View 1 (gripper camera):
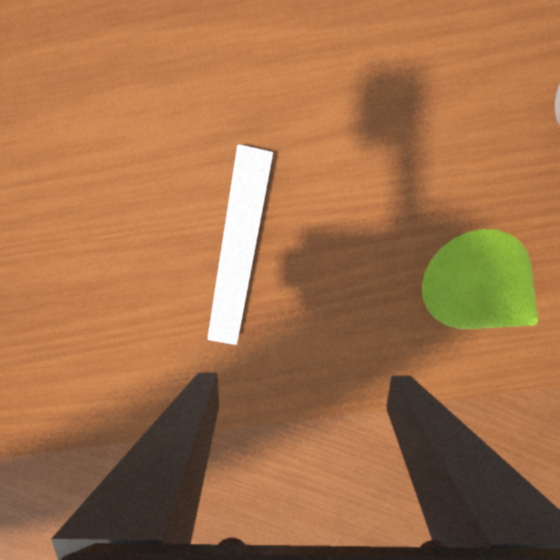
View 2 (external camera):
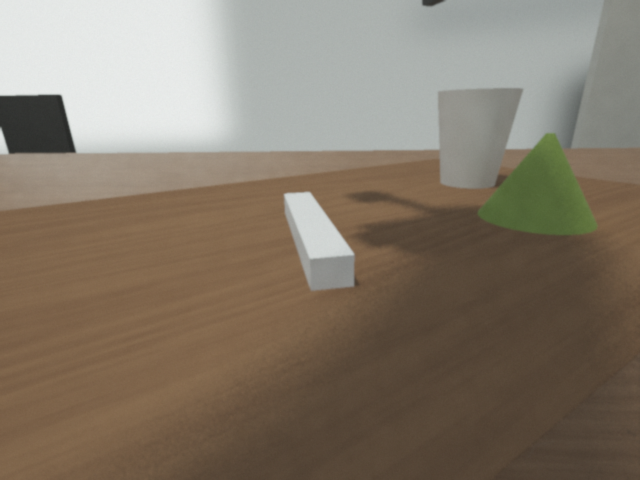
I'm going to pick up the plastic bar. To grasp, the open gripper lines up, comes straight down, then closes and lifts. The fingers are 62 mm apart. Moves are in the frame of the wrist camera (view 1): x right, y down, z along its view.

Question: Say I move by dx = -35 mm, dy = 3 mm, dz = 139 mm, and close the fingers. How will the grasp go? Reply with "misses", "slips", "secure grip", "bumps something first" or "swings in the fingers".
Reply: secure grip
